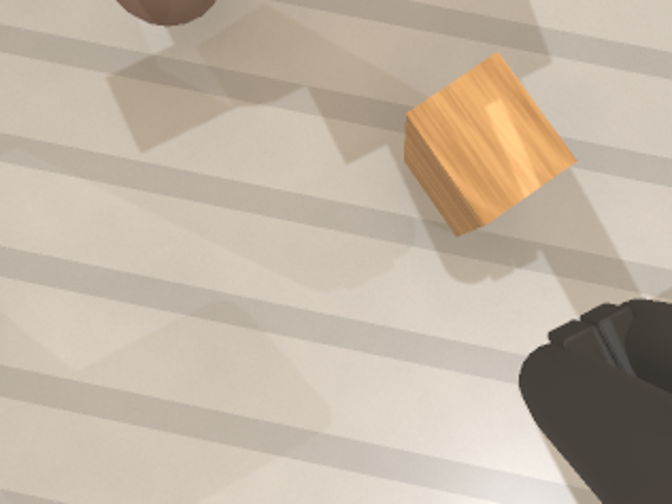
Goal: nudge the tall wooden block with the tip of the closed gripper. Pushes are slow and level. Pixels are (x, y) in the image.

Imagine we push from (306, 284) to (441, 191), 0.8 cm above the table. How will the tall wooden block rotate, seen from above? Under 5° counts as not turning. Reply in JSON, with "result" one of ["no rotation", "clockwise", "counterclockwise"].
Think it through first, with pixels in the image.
In the image, it goes mostly right.
The center of mass is at (473, 160). Projected to the push's height, it's at (464, 173).
The push's line passes through the center of mass.
Pushing right, through the center of mass, slides it with almost no turn.
Answer: {"result": "no rotation"}
